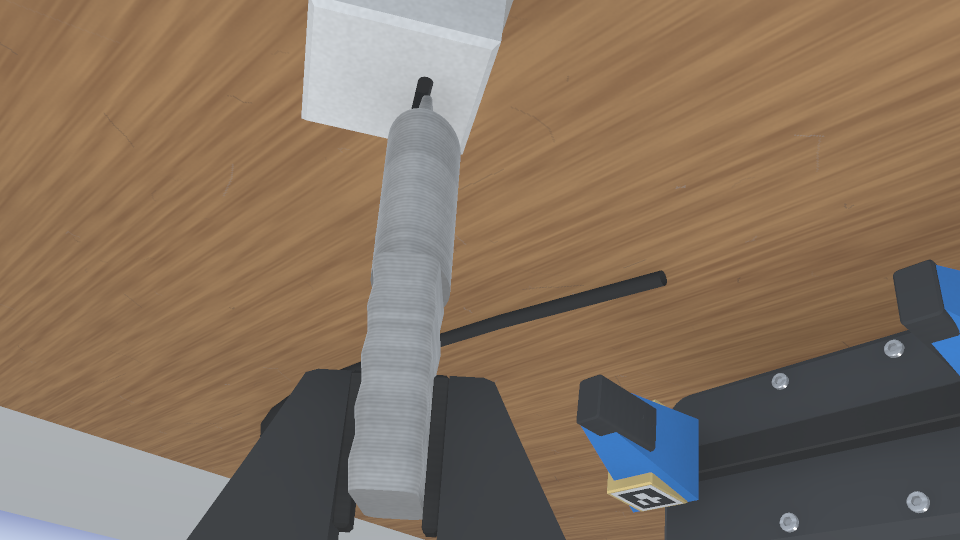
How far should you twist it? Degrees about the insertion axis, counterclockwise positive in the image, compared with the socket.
-12
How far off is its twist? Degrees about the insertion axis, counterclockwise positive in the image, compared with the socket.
+12
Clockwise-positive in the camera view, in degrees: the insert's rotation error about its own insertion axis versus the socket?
-12°
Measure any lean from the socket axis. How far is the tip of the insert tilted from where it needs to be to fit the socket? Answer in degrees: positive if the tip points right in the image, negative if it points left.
-4°
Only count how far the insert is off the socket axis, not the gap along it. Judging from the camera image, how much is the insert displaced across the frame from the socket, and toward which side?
1.5 mm toward the right
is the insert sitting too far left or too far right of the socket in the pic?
too far right
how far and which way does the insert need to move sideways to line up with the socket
1.5 mm left
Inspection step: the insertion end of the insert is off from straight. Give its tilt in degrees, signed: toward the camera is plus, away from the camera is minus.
4°
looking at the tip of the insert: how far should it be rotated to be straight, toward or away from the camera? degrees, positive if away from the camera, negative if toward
+4°
